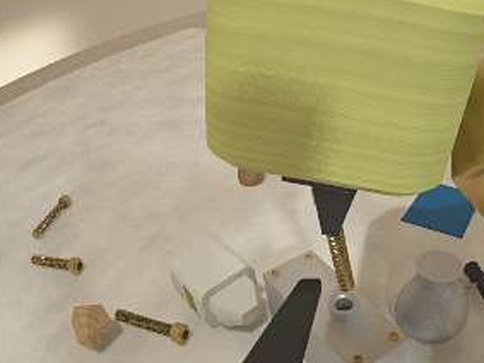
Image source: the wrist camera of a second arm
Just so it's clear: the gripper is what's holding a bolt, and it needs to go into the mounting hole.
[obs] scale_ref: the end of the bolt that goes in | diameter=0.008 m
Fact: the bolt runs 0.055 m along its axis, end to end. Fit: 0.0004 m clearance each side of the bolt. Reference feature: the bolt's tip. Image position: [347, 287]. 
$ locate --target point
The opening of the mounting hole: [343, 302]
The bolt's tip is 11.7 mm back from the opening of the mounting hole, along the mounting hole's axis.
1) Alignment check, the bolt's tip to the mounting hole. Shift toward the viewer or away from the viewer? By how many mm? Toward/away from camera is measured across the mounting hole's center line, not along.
away, 1.3 mm
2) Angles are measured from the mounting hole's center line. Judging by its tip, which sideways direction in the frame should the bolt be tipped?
Left
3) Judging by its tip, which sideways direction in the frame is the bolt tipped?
Right
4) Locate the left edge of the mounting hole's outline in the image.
[335, 302]
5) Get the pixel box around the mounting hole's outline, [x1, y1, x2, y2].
[335, 296, 352, 309]
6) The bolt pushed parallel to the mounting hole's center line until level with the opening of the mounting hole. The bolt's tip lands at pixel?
[347, 304]
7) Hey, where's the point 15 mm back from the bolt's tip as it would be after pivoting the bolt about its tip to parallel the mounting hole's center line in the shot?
[346, 263]
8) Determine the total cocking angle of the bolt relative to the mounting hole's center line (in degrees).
10 degrees
